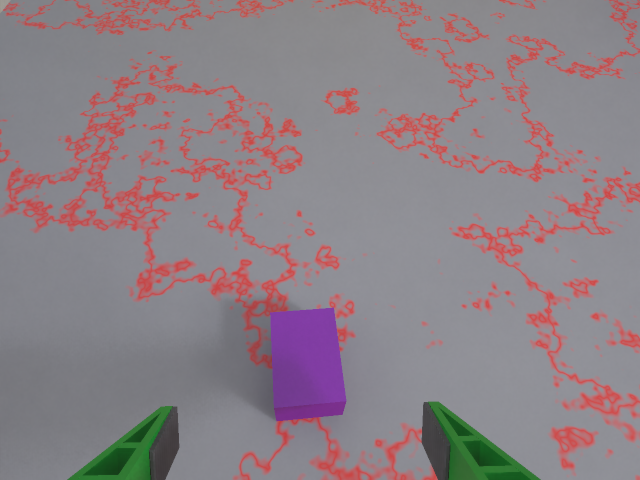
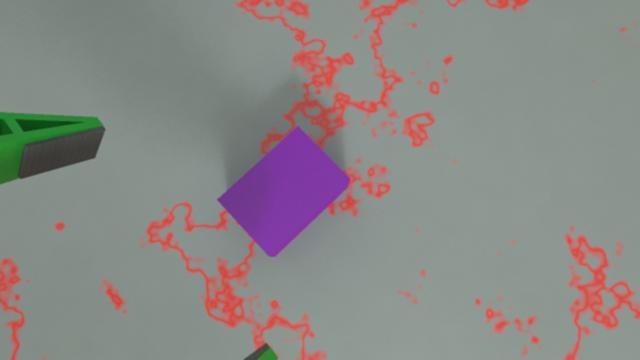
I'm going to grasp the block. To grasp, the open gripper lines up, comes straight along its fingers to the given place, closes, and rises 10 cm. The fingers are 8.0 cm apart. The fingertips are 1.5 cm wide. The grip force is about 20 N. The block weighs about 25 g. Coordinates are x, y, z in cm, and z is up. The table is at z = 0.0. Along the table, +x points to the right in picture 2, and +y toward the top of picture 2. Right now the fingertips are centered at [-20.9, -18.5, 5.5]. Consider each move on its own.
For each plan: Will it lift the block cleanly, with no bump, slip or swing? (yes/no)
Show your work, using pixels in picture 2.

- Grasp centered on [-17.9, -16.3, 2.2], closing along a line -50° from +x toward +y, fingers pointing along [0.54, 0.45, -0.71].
Open fingertips: [219, 112] and [349, 269]
Their height above the table: 2.2 cm
Way in: clear.
The fingers overlap it by 0.6 cm from their tips.
Width at the pads: 3.0 cm
Once gripped, the pads press on it about 5° from head-on.
Weight: about 25 g
Center of mass: [286, 193]
The pads can hold that.
Answer: yes

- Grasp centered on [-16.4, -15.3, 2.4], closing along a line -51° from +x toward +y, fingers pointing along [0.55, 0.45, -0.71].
Open fingertips: [259, 88] and [390, 244]
Their height above the table: 2.4 cm
Way in: clear.
The fingers overlap it by 0.4 cm from their tips.
Width at the pads: 3.0 cm
Once gripped, the pads press on it head-on.
Weight: about 25 g
Center of mass: [286, 193]
The pads can hold that.
Answer: yes

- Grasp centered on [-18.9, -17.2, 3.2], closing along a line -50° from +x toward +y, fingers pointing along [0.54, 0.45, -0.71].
Open fingertips: [186, 128] and [323, 298]
Their height above the table: 3.2 cm
Way in: clear.
Between the pads: nothing. They close 0.8 cm short of it.
Answer: no

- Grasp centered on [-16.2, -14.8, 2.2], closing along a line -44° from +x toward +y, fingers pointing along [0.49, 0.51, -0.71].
Open fingertips: [255, 83] and [401, 221]
Their height above the table: 2.2 cm
Way in: clear.
The fingers overlap it by 0.6 cm from their tips.
Width at the pads: 2.9 cm
Once gripped, the pads press on it head-on.
Weight: about 25 g
Center of mass: [286, 193]
The pads can hold that.
Answer: yes

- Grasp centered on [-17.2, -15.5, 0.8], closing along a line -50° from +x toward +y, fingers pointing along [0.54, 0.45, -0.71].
Open fingertips: [244, 106] and [364, 248]
Their height above the table: 0.8 cm
Way in: clear.
The fingers overlap it by 2.7 cm from their tips.
Width at the pads: 3.0 cm
Once gripped, the pads press on it head-on.
Weight: about 25 g
Center of mass: [286, 193]
The pads can hold that.
Answer: yes

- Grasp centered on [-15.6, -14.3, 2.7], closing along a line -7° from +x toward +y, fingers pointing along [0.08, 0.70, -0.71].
Open fingertips: [239, 124] and [446, 147]
Their height above the table: 2.7 cm
Way in: clear.
Between the pads: nothing. They close 0.1 cm to the side of it.
Answer: no

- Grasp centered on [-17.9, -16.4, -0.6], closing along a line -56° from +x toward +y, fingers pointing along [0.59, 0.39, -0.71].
Open fingertips: [243, 130] and [339, 277]
Their height above the table: -0.6 cm
Way in: a finger hits the table at [209, 142].
Answer: no
